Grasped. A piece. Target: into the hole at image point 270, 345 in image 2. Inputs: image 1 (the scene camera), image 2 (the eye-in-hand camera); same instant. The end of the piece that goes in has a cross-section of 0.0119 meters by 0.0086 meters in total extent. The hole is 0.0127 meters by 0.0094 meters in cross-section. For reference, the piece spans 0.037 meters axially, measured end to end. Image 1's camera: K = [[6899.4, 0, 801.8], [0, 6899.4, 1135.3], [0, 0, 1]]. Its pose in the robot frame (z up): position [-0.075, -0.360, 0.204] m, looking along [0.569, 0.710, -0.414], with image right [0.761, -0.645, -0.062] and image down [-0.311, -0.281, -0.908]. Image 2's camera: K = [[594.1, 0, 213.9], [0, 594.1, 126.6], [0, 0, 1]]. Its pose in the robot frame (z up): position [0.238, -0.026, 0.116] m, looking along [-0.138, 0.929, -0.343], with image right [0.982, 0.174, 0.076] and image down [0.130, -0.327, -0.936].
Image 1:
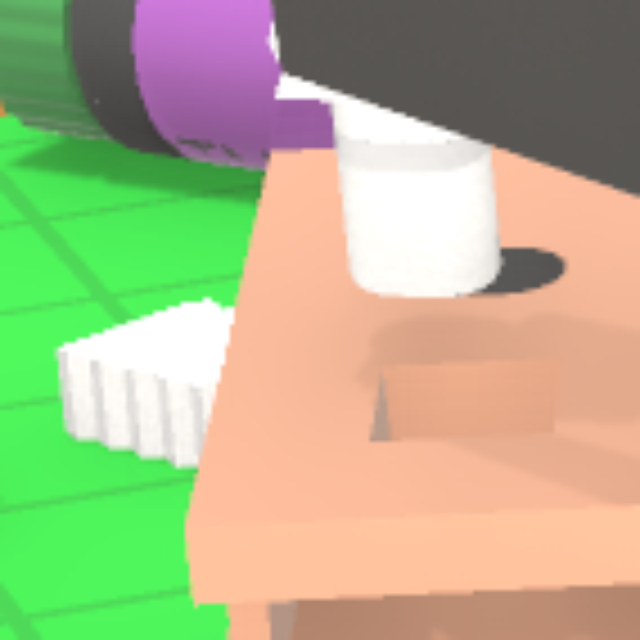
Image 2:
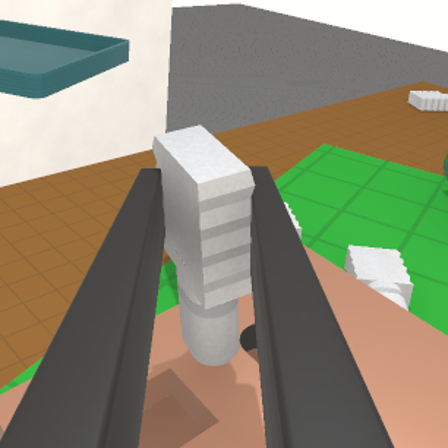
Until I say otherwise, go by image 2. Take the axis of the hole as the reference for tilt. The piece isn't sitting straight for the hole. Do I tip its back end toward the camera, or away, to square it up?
Away

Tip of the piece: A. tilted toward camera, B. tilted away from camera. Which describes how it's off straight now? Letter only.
B

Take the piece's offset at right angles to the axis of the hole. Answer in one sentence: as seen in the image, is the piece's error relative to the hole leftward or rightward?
Its error is leftward.

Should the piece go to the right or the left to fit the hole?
It should go to the right.

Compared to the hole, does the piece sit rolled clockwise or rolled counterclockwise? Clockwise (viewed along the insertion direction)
Clockwise

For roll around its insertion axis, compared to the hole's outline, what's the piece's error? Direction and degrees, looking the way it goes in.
Clockwise 13°

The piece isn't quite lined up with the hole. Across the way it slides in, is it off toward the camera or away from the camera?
toward

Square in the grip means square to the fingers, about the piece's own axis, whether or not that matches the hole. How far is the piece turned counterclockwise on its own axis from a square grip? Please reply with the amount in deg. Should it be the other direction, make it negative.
25
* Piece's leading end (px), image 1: [426, 273]
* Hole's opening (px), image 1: [486, 271]
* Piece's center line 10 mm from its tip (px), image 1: [414, 155]
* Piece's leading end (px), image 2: [210, 341]
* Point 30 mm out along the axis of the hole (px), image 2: [277, 204]
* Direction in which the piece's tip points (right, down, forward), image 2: [0.04, 0.90, 0.43]
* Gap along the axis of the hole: 4.9 mm
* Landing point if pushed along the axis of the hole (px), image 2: [210, 362]
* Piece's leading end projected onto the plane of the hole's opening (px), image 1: [432, 331]

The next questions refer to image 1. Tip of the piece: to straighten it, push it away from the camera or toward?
Toward
